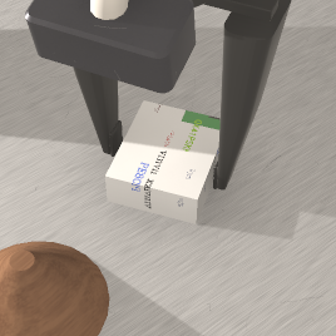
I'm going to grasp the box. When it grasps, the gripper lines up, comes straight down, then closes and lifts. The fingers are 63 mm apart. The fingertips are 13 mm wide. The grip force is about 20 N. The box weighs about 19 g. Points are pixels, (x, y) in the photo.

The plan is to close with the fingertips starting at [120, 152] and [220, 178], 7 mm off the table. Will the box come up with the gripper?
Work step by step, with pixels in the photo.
Way in: clear.
The fingers overlap it by 15 mm from their tips.
Width at the pads: 53 mm
Once gripped, the pads press on it head-on.
Weight: about 19 g
Center of mass: [169, 160], 1 mm horizontally from the middle of where it's gripped
The pads can hold that.
Answer: Yes
